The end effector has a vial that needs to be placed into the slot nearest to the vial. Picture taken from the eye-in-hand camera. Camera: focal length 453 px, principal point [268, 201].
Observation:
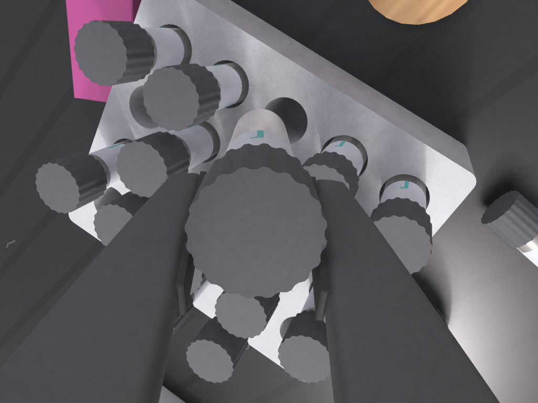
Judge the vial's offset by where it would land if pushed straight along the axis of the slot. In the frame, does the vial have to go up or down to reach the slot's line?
It has to go down in the frame.
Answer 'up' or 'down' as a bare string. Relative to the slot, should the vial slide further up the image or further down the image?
down
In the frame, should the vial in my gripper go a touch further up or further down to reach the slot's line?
down
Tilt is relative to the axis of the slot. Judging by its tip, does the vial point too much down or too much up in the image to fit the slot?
down
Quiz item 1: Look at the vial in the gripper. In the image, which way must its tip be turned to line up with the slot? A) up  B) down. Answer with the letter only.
A
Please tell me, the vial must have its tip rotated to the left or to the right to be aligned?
To the right.
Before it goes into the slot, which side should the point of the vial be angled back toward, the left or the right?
It should be angled back toward the right.
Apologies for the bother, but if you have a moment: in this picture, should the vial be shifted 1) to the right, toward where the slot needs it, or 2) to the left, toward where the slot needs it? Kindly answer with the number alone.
2
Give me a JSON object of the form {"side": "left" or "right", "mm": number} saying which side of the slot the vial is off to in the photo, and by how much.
{"side": "right", "mm": 4.3}
